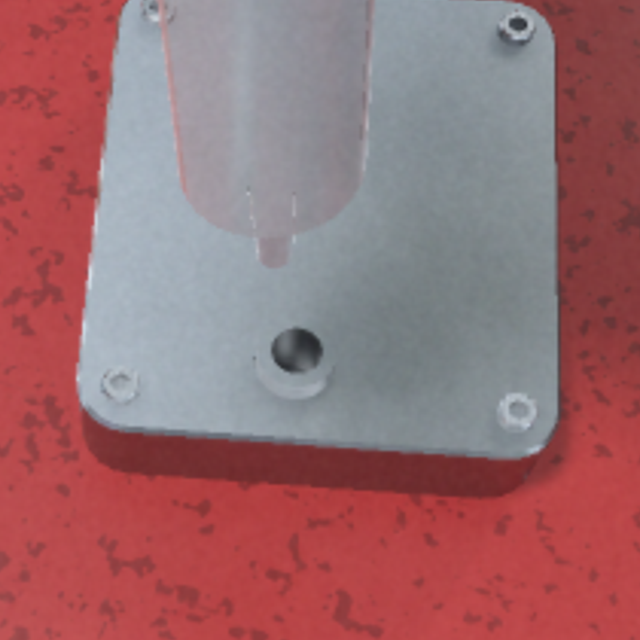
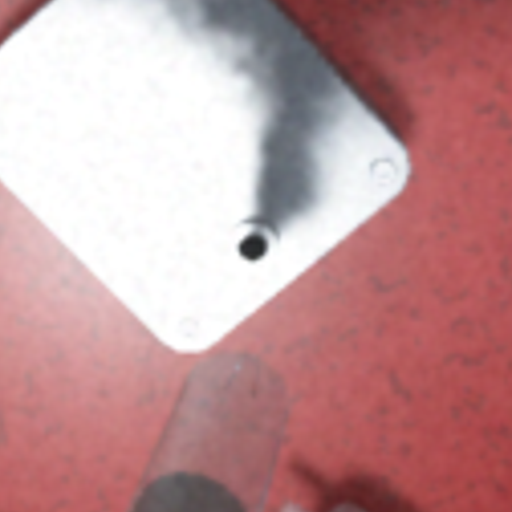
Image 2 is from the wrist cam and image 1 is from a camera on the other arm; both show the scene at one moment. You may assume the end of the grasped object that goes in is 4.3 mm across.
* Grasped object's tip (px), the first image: (274, 254)
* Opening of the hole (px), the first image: (297, 350)
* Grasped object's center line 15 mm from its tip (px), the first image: (270, 141)
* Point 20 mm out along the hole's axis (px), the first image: (316, 255)
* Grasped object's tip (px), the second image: (250, 362)
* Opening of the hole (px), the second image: (252, 248)
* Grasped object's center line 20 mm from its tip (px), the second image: (226, 429)
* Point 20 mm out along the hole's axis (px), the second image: (249, 296)
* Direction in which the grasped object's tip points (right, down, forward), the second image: [0.20, -0.28, 0.94]
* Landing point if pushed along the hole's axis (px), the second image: (254, 286)
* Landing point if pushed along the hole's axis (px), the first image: (254, 391)
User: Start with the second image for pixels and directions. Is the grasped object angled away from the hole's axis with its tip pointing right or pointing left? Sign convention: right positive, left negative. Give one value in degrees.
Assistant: 8.6
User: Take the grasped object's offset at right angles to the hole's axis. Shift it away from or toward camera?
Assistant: Toward
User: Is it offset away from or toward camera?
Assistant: Away
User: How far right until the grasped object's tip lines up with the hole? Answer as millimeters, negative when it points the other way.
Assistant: -0.6
